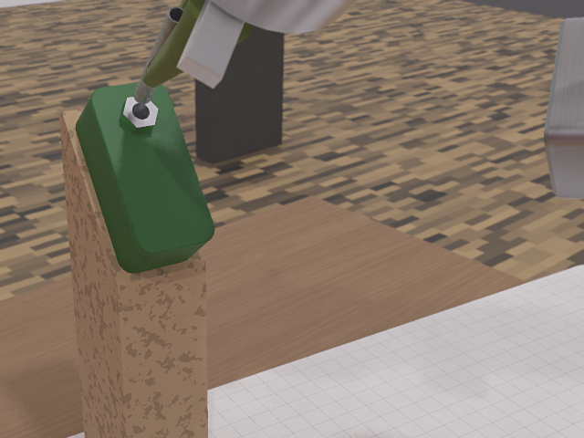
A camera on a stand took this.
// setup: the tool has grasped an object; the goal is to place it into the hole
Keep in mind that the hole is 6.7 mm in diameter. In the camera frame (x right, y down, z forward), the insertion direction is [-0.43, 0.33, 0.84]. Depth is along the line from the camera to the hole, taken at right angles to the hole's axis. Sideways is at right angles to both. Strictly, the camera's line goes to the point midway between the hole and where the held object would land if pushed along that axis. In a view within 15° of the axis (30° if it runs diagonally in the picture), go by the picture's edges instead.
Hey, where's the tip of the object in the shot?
(142, 96)
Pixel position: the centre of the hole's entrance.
(140, 111)
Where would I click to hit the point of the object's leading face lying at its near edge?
(138, 102)
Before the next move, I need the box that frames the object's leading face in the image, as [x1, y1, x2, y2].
[133, 88, 150, 104]
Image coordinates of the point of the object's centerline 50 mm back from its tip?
(174, 21)
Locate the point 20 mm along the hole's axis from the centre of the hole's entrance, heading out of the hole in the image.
(157, 86)
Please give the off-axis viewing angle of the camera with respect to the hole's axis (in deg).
31.7 degrees
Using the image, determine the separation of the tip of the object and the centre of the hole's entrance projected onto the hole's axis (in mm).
9 mm
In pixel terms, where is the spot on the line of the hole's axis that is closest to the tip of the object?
(148, 99)
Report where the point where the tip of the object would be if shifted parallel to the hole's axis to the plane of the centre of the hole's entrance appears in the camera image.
(134, 108)
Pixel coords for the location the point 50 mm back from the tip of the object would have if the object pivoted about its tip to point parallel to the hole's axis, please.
(189, 24)
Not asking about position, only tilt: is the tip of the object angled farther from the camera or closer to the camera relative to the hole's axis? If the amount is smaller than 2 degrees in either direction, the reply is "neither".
Farther
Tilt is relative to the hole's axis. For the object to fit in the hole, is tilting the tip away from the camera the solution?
No
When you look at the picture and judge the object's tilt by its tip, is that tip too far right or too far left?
The tip is too far right.
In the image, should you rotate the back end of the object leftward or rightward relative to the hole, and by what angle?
Rightward, 4.9°
